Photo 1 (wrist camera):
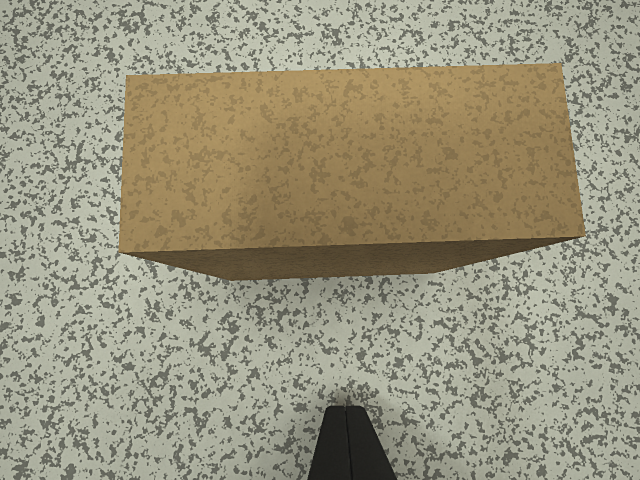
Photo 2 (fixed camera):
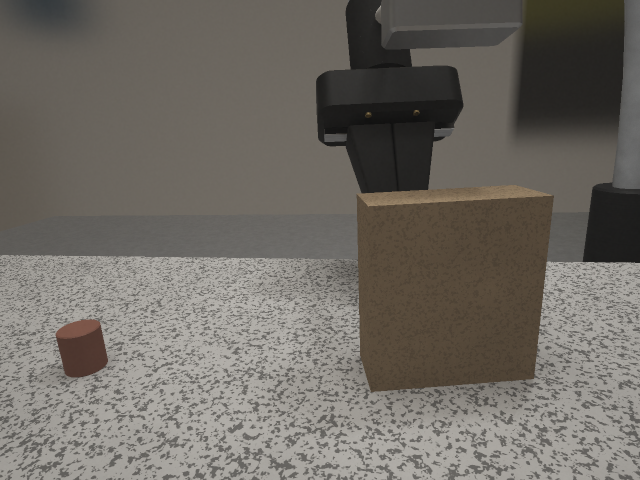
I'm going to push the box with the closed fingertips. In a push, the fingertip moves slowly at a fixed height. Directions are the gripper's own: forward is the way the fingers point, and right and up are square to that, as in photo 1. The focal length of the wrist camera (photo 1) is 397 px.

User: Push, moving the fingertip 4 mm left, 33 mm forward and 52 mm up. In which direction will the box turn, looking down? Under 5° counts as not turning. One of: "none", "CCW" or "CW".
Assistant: none
